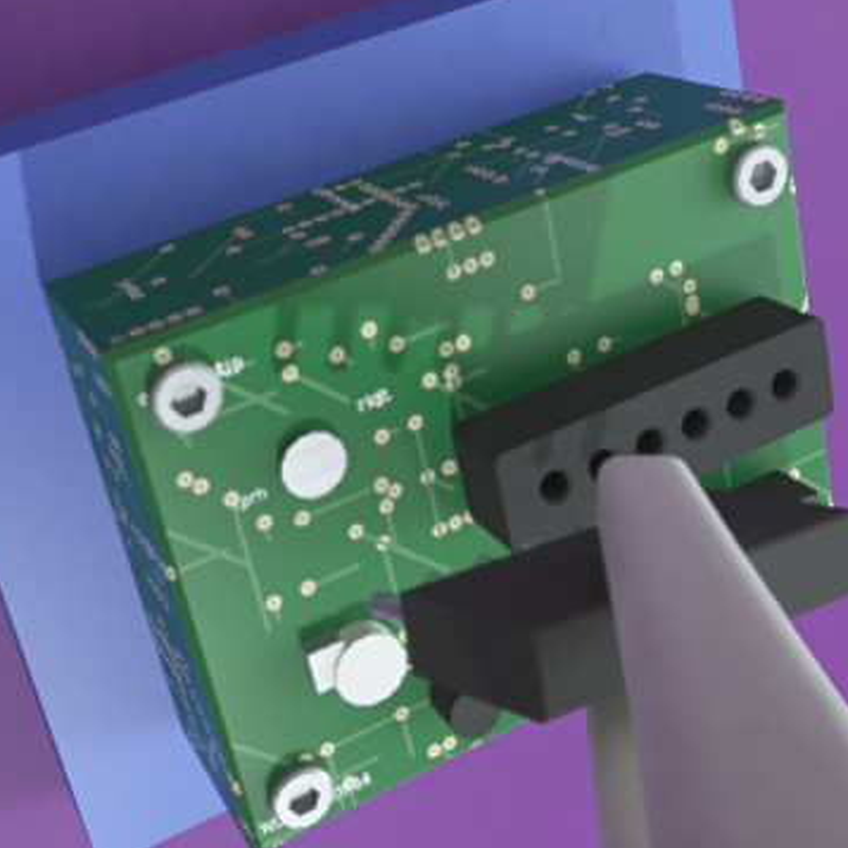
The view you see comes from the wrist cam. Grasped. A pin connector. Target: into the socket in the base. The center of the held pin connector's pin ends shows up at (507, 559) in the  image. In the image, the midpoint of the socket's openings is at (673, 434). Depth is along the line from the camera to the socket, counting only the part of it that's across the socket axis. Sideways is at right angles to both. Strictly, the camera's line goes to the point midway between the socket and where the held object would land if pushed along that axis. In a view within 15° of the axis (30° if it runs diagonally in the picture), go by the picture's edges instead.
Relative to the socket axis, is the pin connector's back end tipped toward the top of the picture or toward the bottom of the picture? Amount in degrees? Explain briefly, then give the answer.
Leading end at (507, 559)
10 mm back along its center line: (590, 579)
If it were straight, that would be at (573, 615)
The difference has a component of 39.0 px toward the top of the picture
At about 13.26 px/mm, that's 39.0 / 13.26 = 2.9 mm
Its back end leans asin(2.9 / 10) = 17° that way, so its leading end points toward the bottom of the picture
Final answer: Up, 17°

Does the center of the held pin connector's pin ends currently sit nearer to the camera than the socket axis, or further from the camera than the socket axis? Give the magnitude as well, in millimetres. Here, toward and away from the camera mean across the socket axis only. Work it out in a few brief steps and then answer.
Leading end at (507, 559), socket at (673, 434)
Gap along the axis ≈ 7.6 mm
Pushed straight in, it lands at (463, 522)
Its miss has a component of 124.6 px nearer to the camera
Scale that way ≈ 8.9 px/mm
Offset = 124.6 / 8.9 = 14.0 mm
Final answer: Nearer, 14.0 mm

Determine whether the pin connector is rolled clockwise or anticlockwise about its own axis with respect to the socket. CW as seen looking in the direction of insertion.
Clockwise
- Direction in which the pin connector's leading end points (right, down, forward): [-0.52, 0.03, 0.85]
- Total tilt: 17°
